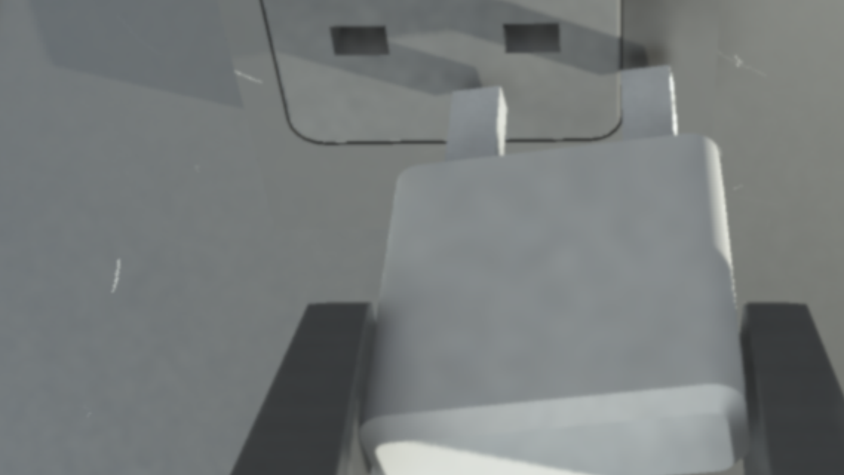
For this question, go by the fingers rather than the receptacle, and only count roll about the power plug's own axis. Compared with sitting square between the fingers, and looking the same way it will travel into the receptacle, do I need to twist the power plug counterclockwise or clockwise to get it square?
clockwise
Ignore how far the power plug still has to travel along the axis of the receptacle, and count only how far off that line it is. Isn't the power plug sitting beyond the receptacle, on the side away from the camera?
Yes
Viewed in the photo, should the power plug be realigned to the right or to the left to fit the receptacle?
Left
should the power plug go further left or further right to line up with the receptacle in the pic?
further left
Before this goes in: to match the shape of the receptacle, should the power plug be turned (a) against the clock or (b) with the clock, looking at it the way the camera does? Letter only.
b
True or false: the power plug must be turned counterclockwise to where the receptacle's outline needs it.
False
